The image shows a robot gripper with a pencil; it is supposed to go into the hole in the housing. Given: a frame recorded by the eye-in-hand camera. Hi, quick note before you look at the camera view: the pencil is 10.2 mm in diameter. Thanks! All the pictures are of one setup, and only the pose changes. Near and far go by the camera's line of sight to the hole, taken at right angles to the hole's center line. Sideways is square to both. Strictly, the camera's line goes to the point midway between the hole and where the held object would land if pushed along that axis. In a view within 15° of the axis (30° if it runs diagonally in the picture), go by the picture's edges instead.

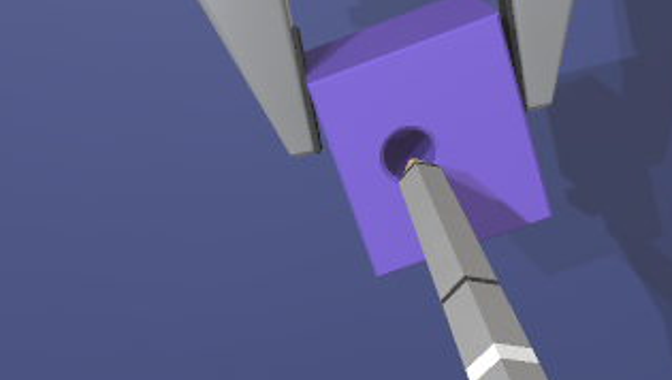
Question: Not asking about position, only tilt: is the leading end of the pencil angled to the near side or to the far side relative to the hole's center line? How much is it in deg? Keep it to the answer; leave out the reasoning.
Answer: 0 degrees

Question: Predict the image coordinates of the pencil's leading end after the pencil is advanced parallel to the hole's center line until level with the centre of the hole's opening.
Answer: [410, 156]

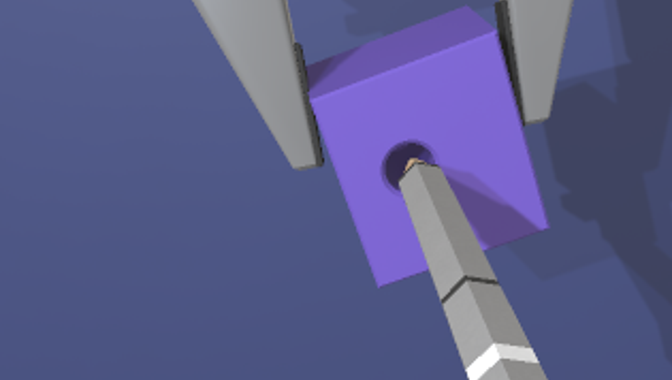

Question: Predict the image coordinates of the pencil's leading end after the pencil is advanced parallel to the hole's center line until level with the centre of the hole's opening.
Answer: [408, 151]

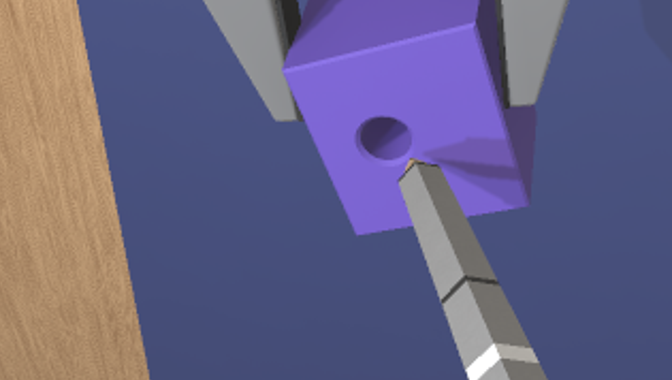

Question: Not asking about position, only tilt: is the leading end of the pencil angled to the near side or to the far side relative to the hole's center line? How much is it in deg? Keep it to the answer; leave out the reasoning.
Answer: Far side, 23 degrees

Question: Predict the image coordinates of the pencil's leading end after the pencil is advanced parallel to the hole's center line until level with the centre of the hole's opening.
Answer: [414, 146]

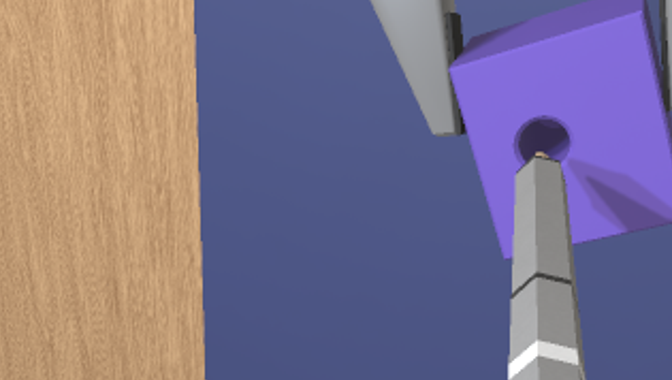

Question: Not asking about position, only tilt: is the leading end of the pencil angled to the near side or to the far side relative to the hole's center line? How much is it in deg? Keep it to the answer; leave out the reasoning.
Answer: Far side, 2 degrees

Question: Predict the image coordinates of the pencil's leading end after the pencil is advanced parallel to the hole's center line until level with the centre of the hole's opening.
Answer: [544, 138]

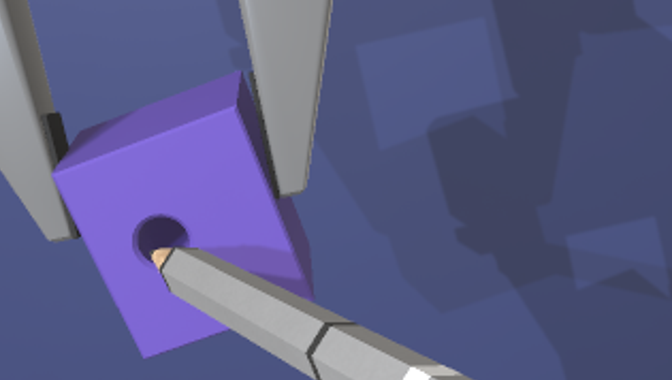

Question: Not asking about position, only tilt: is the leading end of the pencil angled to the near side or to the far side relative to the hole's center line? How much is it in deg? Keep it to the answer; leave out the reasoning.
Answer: Far side, 17 degrees

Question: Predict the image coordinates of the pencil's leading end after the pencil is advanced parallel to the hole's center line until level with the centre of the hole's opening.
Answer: [157, 235]

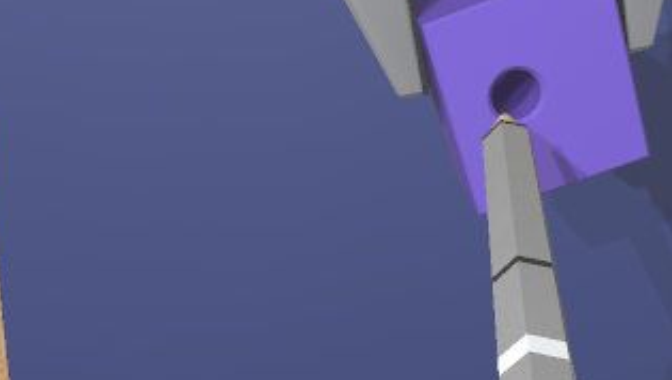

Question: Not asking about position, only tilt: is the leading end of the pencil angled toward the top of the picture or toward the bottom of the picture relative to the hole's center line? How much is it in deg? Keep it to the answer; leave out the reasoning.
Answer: Up, 5 degrees

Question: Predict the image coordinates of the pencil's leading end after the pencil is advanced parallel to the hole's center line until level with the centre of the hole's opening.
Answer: [486, 93]

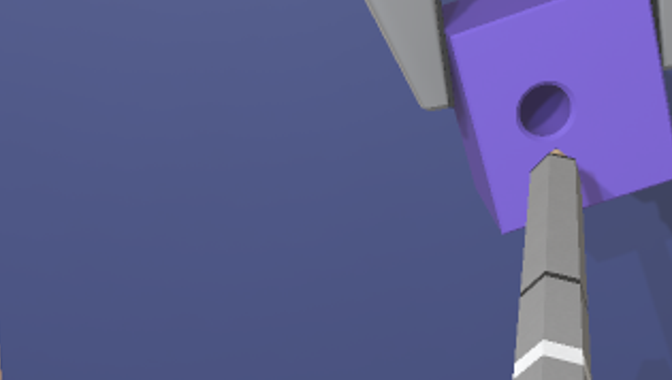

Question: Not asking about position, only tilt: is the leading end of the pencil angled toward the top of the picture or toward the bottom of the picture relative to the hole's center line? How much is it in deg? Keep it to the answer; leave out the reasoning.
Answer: Up, 1 degree

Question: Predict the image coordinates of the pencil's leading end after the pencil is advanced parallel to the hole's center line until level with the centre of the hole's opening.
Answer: [544, 137]
